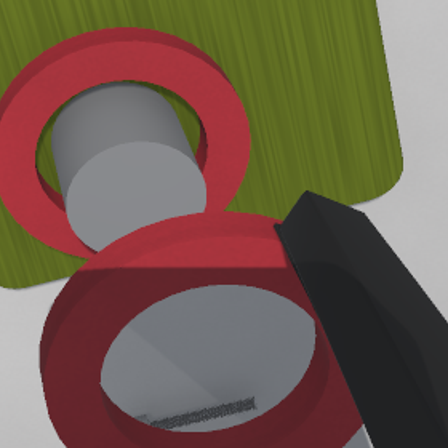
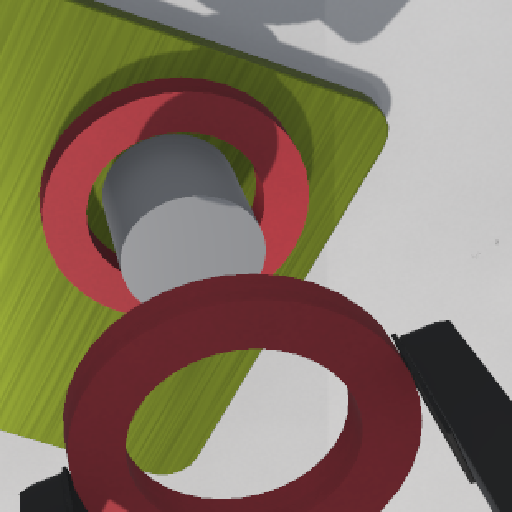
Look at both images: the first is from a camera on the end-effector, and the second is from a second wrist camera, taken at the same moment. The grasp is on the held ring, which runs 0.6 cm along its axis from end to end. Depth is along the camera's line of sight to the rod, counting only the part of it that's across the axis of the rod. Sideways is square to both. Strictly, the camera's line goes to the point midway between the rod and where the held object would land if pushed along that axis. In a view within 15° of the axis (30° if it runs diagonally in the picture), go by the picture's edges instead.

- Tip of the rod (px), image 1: (136, 201)
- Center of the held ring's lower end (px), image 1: (204, 348)
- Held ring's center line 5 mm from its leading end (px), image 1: (212, 372)
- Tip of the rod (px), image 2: (192, 257)
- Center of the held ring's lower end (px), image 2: (233, 413)
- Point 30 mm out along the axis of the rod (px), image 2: (236, 375)
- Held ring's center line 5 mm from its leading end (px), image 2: (241, 438)
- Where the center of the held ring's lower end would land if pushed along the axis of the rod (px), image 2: (177, 255)
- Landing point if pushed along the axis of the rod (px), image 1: (150, 195)
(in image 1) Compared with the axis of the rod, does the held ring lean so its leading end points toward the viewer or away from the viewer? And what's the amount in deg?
0°
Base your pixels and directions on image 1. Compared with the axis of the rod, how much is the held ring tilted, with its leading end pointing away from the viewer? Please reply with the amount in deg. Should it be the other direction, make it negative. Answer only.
0
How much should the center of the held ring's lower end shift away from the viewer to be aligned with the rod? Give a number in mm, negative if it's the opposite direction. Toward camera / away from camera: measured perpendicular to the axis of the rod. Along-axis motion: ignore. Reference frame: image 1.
0
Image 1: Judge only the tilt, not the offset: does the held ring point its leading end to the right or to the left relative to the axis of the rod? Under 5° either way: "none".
none
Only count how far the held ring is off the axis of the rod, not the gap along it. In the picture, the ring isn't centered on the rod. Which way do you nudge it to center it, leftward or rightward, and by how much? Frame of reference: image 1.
Leftward, 3 mm
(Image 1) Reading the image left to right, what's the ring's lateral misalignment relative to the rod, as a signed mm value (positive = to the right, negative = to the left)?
+3 mm
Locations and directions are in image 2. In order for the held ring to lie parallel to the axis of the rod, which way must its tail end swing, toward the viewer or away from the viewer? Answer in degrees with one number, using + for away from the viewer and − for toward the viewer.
0
